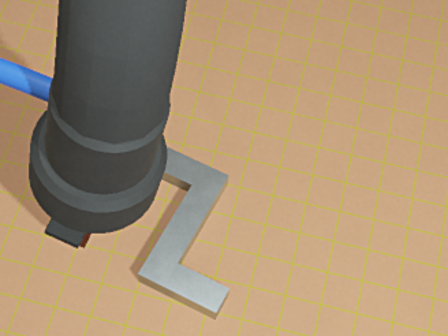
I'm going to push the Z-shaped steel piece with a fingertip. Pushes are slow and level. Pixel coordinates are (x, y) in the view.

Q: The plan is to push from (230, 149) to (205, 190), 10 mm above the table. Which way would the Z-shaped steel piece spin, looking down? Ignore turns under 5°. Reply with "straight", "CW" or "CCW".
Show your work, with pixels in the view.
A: In the view, it goes mostly down.
The center of mass is at (184, 227).
The push's line passes through the center of mass.
Pushing down, through the center of mass, slides it with almost no turn.
Answer: straight
